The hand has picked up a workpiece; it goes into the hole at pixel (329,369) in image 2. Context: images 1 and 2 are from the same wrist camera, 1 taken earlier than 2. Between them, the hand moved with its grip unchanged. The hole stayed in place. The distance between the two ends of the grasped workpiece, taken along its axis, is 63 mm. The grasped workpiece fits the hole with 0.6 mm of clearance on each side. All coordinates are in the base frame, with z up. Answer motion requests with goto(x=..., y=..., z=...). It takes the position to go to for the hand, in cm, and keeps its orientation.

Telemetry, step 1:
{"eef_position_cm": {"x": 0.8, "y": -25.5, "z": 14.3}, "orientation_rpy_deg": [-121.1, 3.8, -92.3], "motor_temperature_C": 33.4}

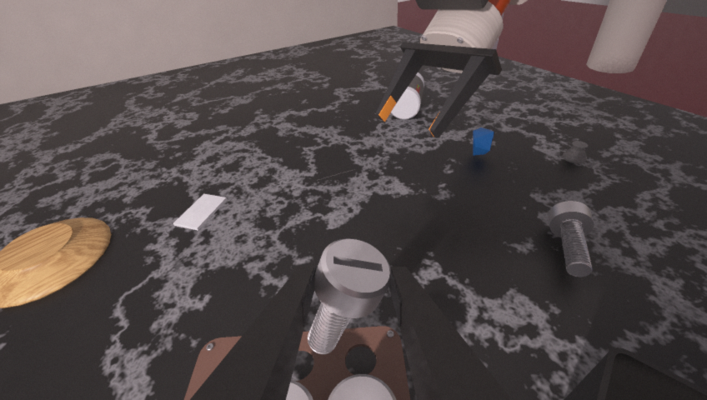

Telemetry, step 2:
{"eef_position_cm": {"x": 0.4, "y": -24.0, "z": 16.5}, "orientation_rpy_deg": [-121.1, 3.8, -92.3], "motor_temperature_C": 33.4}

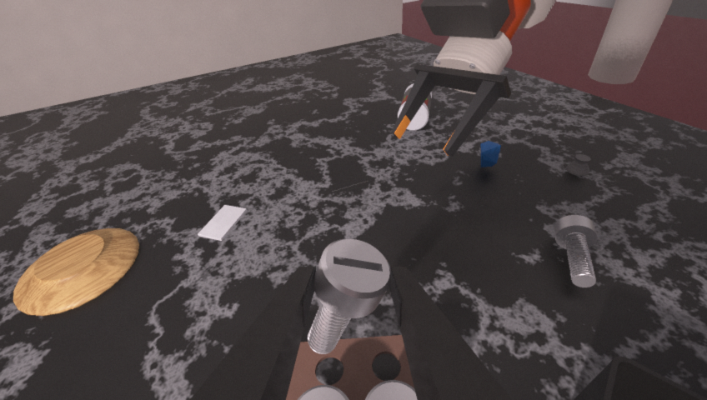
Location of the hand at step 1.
{"x": 0.8, "y": -25.5, "z": 14.3}

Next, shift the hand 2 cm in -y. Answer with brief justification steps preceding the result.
Now at {"x": 0.4, "y": -24.0, "z": 16.5}
Move by {"x": 0.0, "y": -2.0, "z": 0.0}
x: 0.4 + 0.0 = 0.4
y: -24.0 - 2.0 = -26.0
z: 16.5 + 0.0 = 16.5
So: goto(x=0.4, y=-26.0, z=16.5)
